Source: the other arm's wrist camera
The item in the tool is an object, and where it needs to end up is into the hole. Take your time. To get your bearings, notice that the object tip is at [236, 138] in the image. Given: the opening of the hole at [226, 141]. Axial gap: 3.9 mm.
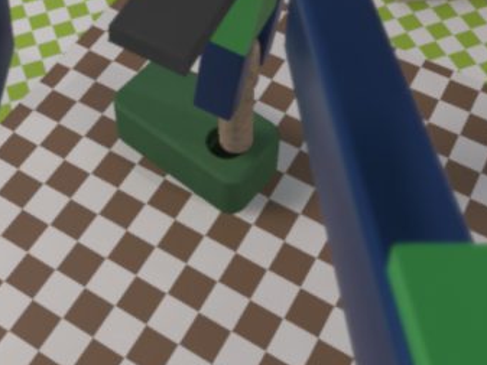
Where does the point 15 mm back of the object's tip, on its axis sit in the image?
[236, 115]

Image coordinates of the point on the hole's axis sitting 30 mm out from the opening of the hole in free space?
[228, 89]

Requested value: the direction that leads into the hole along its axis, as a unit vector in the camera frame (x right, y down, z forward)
[0.02, 0.68, 0.74]

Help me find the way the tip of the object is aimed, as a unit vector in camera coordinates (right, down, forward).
[0.05, 0.63, 0.77]

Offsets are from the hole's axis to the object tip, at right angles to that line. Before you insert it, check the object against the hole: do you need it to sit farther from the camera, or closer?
Farther

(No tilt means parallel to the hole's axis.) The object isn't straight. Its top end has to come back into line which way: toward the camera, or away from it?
away
